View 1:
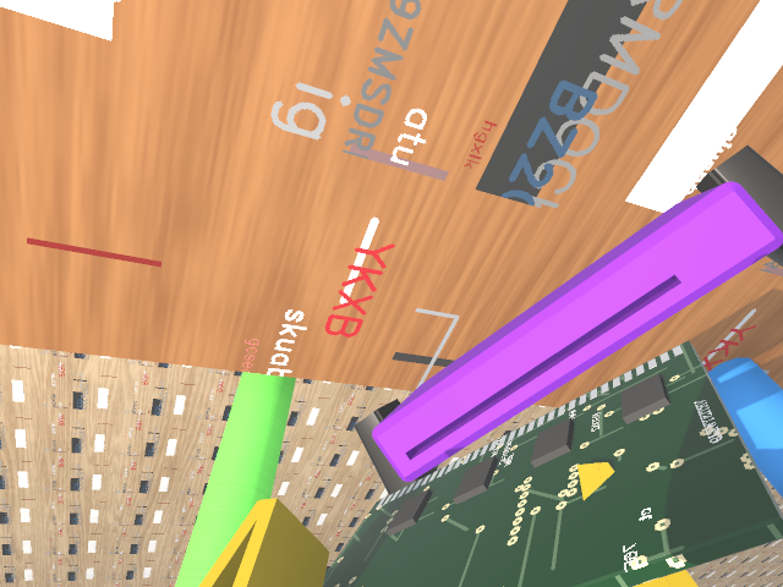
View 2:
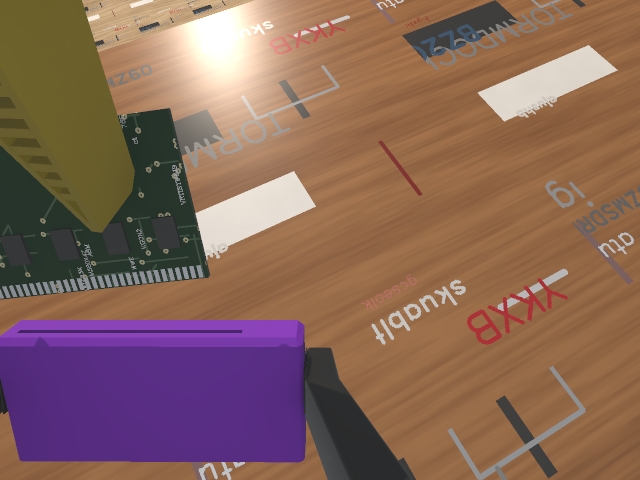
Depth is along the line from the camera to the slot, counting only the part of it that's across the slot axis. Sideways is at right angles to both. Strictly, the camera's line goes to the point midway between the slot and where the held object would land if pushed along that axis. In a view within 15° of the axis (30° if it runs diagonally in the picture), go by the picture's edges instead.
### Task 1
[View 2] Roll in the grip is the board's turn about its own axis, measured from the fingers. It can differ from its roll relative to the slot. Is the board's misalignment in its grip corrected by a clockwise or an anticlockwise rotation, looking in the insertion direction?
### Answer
Clockwise

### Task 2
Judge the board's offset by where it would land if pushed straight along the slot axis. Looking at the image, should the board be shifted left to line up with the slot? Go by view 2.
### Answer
No

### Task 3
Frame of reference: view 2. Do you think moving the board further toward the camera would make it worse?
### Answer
Yes

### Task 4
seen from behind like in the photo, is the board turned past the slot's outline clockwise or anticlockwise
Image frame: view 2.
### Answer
clockwise

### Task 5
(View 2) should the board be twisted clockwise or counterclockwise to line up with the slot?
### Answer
counterclockwise

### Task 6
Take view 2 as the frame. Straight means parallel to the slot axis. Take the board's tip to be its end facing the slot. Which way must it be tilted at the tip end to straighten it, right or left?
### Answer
left

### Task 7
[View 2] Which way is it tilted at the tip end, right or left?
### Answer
right
